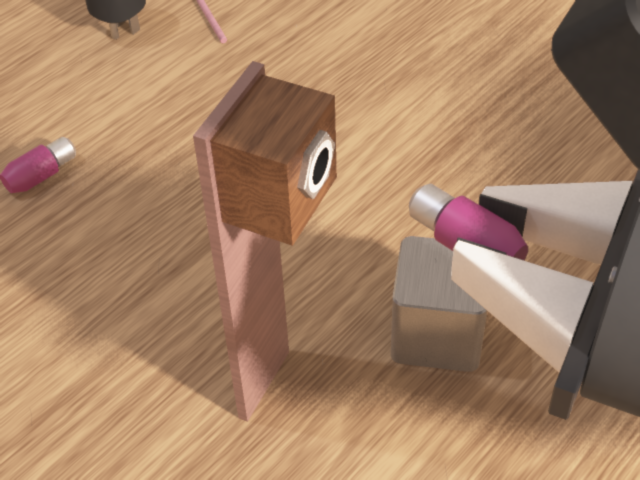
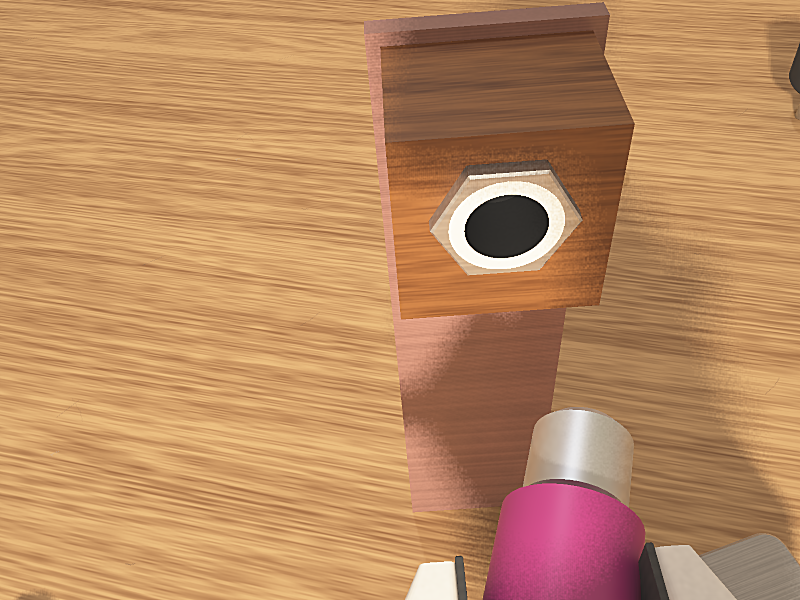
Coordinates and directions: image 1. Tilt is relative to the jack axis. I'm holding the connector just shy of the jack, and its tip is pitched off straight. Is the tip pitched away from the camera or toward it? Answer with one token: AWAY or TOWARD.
AWAY

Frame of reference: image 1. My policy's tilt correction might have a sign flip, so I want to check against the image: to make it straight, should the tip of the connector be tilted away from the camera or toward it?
The tip should be tilted toward the camera.

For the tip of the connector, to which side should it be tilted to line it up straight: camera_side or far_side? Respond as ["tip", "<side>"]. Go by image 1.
["tip", "camera_side"]

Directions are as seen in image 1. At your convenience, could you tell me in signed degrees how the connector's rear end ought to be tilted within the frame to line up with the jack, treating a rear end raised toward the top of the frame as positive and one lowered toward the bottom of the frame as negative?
+13.0°

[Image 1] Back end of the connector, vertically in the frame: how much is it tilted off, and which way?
13.0°, down

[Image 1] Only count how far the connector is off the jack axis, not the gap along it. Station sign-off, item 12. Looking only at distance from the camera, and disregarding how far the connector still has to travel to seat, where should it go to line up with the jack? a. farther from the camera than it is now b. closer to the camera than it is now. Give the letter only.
b
